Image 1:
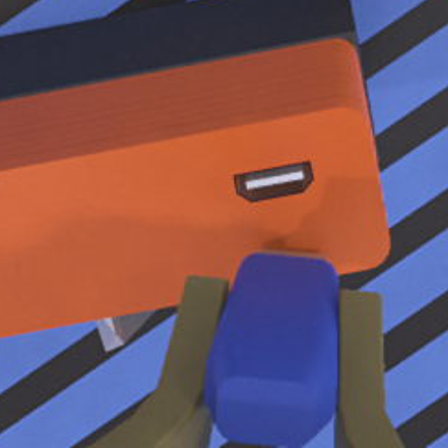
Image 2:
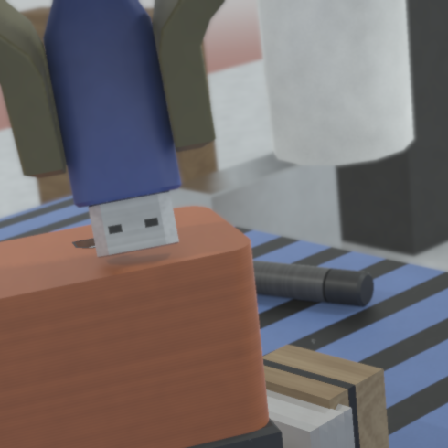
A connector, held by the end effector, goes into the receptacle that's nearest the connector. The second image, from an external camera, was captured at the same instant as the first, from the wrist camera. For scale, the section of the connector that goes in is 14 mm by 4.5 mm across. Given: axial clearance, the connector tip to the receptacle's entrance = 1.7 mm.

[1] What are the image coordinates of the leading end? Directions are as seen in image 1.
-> (291, 264)
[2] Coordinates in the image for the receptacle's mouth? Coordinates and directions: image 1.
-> (274, 182)
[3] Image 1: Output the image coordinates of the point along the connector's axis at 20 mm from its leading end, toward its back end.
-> (281, 317)
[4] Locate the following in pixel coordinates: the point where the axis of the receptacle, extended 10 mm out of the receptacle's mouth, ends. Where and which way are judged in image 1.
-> (271, 217)
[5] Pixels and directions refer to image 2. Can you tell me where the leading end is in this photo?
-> (138, 250)
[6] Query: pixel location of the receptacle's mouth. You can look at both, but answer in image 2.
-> (116, 238)
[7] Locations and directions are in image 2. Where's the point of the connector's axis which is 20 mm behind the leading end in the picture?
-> (116, 133)
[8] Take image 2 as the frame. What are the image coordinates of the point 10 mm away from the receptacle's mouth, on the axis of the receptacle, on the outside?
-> (108, 185)
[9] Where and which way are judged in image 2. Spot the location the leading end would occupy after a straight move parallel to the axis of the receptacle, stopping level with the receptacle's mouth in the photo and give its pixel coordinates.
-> (139, 260)
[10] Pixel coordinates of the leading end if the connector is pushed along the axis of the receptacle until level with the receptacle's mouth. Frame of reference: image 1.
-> (291, 257)
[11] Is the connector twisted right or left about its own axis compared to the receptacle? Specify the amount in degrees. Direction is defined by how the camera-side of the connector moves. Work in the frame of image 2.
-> 14° left
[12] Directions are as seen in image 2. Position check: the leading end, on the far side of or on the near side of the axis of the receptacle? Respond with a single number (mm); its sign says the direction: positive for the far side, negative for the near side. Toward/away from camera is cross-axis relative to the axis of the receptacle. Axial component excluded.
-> -14.7
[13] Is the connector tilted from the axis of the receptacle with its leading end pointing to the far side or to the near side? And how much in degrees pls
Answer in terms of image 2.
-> 16° to the near side
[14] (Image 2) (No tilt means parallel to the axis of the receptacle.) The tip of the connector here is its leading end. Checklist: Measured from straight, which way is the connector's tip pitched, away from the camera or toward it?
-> The tip is pitched 16° toward the camera.
